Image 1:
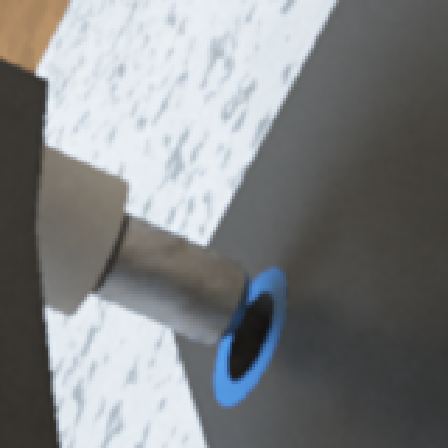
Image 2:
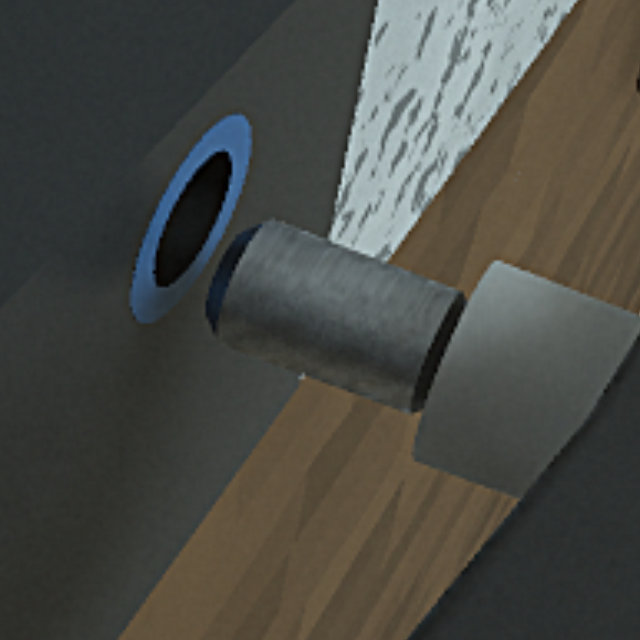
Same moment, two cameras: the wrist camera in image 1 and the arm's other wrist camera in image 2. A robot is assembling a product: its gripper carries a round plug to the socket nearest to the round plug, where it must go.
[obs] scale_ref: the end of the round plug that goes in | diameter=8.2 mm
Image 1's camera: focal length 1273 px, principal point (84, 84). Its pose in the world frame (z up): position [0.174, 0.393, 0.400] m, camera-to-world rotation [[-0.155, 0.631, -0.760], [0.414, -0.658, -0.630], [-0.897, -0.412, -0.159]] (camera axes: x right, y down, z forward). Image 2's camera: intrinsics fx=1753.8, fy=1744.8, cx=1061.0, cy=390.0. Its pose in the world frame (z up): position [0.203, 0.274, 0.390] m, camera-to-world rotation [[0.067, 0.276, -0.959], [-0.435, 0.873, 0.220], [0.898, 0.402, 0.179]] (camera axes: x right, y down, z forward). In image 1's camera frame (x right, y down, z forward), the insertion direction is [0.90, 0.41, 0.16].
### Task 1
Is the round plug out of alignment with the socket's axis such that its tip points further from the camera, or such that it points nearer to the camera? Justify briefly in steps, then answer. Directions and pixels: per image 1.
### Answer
If it were straight, the round plug would be seen about 71° from end-on
It's seen about 73° from end-on
Its rear end leans 73 - 71 = 2° further from the camera, so its tip points nearer to the camera
=> Nearer
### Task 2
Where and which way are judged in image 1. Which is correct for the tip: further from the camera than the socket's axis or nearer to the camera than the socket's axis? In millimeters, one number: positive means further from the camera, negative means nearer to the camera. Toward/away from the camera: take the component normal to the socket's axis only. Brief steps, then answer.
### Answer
Image 1: tip at (236, 308), socket at (250, 336)
Image 2: tip at (227, 274), socket at (192, 218)
Let g be the gap along the axis, d the offset away from image 1's camera, and s the offset downward in image 1
s ≈ -1.8 mm
In image 1 it looks 2.1 mm out along the axis: 0.94 g + 0.35 d = 2.1
In image 2 it looks 2.3 mm across the axis (down is positive): -0.91 d - 0.41 s = 2.3
Solving: g = 2.9 mm, d = -1.7 mm
=> -1.7
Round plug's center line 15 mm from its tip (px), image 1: (87, 243)
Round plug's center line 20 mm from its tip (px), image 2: (551, 395)
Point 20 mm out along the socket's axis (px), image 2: (515, 355)
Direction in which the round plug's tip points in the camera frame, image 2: [-0.91, -0.36, -0.20]
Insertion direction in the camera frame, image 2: [-0.90, -0.40, -0.18]
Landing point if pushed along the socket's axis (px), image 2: (180, 254)
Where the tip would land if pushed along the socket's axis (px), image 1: (263, 320)
